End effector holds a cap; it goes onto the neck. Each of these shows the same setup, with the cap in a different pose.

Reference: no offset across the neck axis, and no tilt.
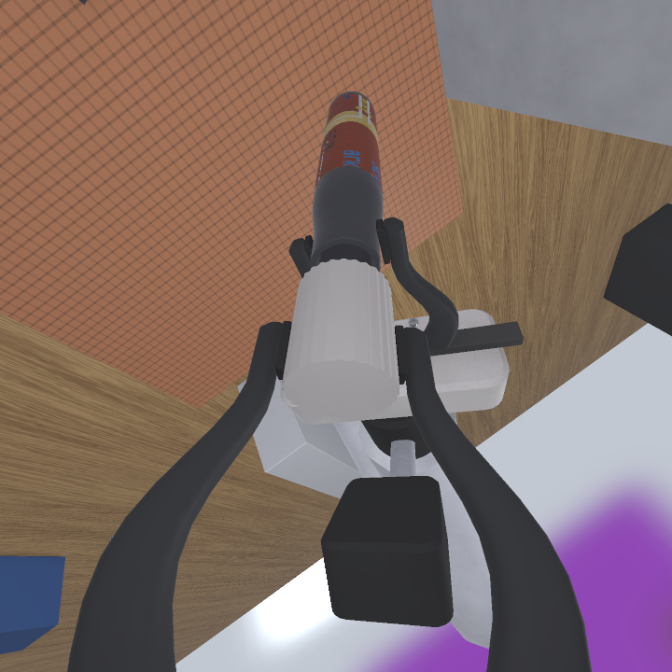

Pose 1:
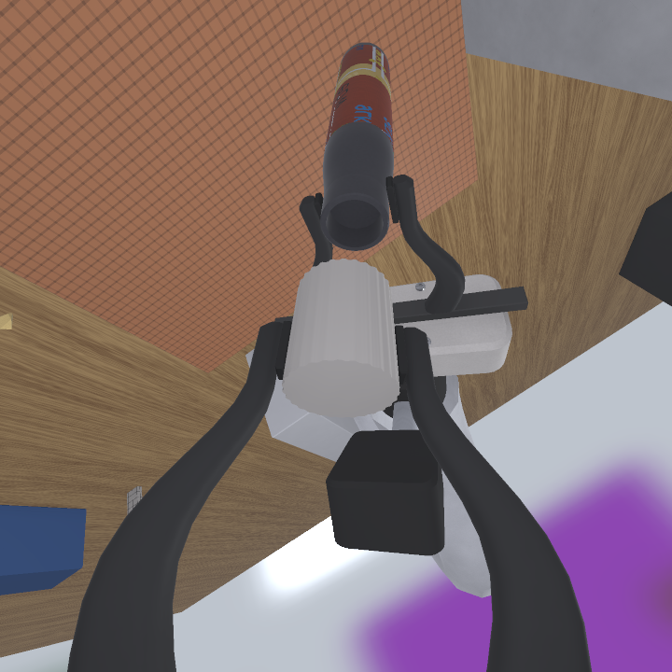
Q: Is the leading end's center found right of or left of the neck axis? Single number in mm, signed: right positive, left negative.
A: -1.6

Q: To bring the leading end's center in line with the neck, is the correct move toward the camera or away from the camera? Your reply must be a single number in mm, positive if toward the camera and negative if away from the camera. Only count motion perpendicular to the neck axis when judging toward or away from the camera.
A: 5.3
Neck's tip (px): (354, 225)
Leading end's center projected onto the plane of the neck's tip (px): (348, 238)

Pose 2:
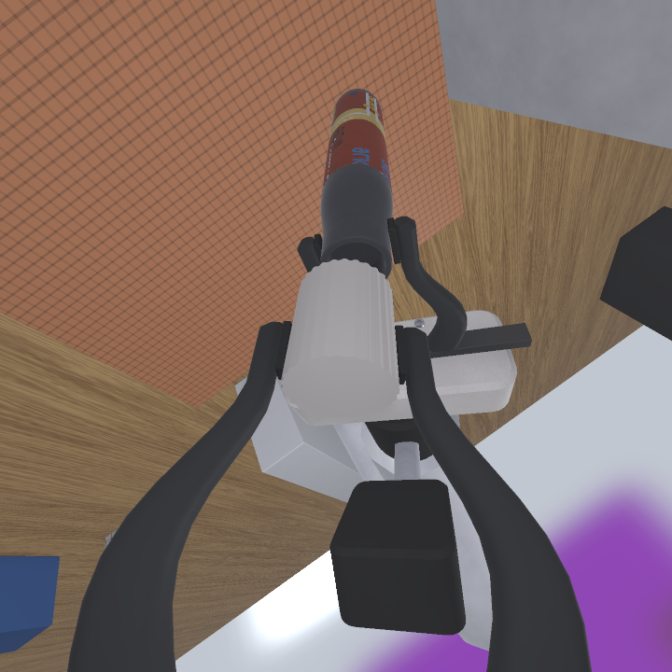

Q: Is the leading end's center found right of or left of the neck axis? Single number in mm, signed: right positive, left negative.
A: -3.0

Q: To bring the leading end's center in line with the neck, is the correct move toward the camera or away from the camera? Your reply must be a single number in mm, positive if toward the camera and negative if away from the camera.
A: 1.9
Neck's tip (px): (356, 267)
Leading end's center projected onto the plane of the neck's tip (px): (346, 272)

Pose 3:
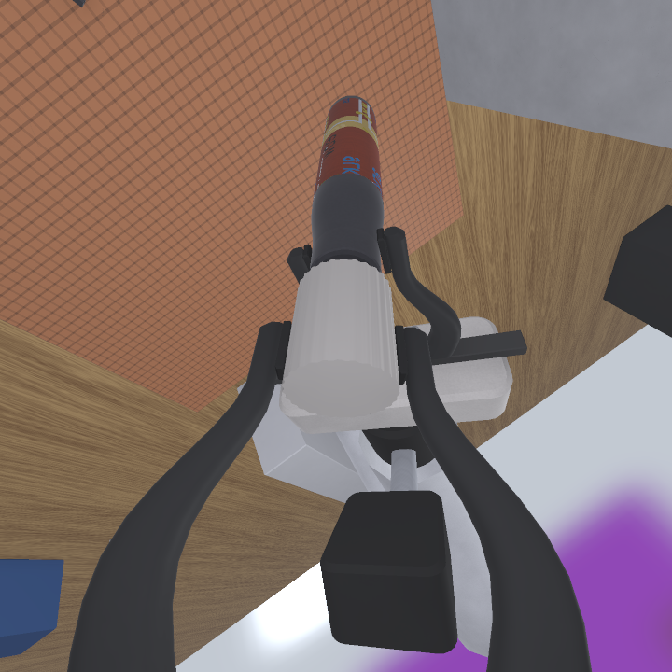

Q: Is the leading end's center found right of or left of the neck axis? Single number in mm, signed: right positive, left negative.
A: -0.1

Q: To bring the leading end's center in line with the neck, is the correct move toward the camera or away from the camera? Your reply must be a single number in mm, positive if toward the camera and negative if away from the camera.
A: 0.0
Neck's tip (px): (345, 278)
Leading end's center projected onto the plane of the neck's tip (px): (345, 278)

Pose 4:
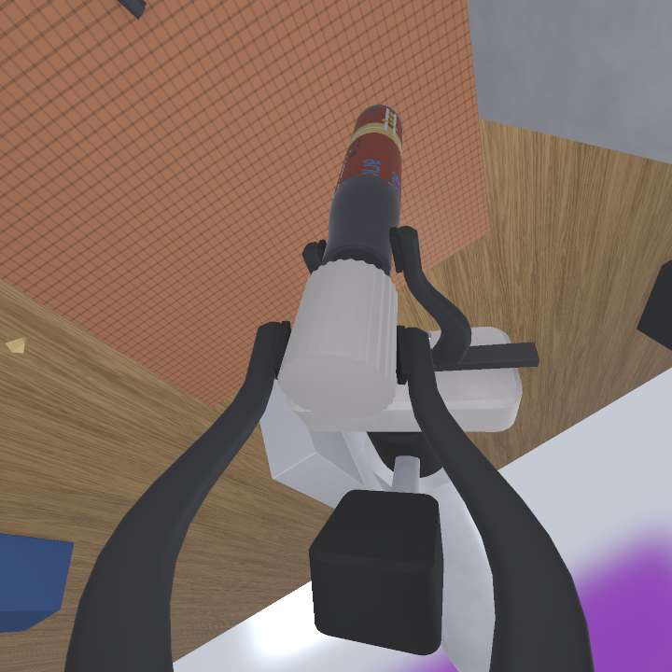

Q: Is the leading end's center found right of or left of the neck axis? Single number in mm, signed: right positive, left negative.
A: -0.3

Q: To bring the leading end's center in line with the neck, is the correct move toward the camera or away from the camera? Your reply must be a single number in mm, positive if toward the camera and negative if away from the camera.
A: 0.1
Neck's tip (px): (355, 273)
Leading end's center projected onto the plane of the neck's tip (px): (354, 273)
